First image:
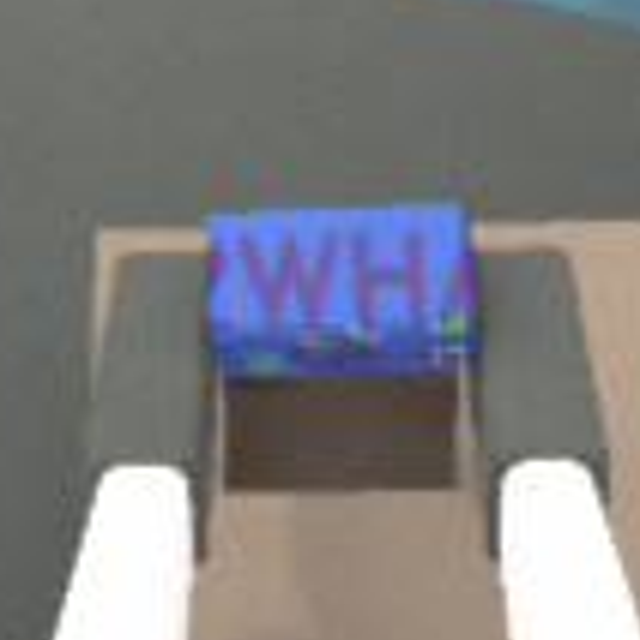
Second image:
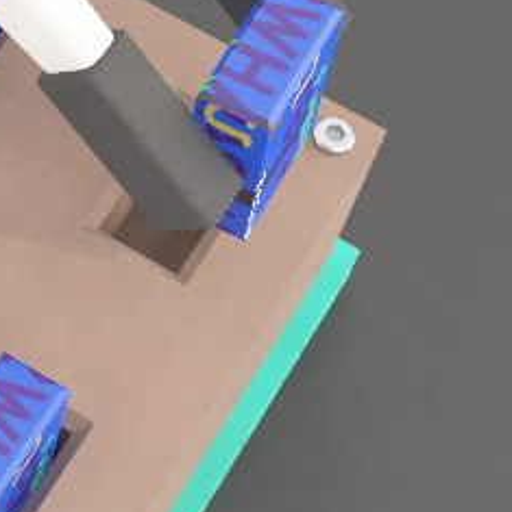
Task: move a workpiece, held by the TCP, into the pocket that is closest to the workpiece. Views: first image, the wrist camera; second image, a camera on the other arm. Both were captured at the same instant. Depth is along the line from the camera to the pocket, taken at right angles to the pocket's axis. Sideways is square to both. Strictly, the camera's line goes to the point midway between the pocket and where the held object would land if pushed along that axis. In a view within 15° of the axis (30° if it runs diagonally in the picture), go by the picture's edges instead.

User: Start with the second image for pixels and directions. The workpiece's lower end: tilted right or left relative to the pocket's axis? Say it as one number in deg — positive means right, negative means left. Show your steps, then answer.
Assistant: Lower end at (244, 170)
20 mm back along its center line: (264, 84)
If it were straight, that would be at (274, 87)
The difference has a component of 11.2 px left
At about 8.46 px/mm, that's 11.2 / 8.46 = 1.3 mm
Its top leans asin(1.3 / 20) = 4° that way, so its lower end points right
Answer: 4

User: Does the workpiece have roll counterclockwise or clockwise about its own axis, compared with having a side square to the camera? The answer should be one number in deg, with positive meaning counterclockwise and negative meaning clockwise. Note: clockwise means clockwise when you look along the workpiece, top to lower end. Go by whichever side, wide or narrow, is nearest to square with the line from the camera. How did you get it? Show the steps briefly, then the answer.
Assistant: Across its lower end, its midline runs from (217, 157) to (272, 183)
Square to the camera, that would run from (214, 164) to (274, 177)
So it's rolled about 16° clockwise
Answer: -16

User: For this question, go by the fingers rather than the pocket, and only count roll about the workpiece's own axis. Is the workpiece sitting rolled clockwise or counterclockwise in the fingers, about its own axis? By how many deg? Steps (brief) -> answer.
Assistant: Across its lower end, its midline runs from (217, 157) to (272, 183)
Square in the fingers, that would run from (218, 157) to (271, 184)
So it's rolled about 2° counterclockwise
Answer: 2° counterclockwise

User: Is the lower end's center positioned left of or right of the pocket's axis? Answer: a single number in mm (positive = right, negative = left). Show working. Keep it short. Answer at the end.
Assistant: Lower end at (244, 170), pocket at (180, 184)
Gap along the axis ≈ 11.7 mm
Pushed straight in, it lands at (228, 214)
Its miss has a component of 55.5 px right
Scale that way ≈ 7.64 px/mm
Offset = 55.5 / 7.64 = 7.3 mm
Answer: 7.3

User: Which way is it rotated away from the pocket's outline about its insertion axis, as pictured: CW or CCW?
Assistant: CCW

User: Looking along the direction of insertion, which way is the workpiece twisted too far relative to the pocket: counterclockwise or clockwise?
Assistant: counterclockwise

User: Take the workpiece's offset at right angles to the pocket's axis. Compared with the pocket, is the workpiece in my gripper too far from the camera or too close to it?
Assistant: It's too close to the camera.

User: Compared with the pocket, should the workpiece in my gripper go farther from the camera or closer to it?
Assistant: It should go farther from the camera.
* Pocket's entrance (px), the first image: (340, 424)
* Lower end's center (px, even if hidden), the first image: (341, 320)
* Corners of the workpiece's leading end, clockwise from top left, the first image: (238, 281), (441, 272), (446, 359), (241, 367)
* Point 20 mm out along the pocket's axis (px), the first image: (336, 389)
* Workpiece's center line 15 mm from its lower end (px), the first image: (341, 295)
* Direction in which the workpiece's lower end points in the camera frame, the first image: [0.04, 0.23, 0.97]
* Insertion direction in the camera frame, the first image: [0.05, 0.29, 0.96]
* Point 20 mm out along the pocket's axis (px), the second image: (205, 106)
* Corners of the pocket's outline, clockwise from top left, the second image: (181, 104), (260, 147), (179, 268), (99, 222)
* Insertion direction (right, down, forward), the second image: [-0.03, 0.50, 0.87]
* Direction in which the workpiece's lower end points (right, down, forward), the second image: [0.04, 0.52, 0.85]
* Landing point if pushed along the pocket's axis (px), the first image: (344, 344)
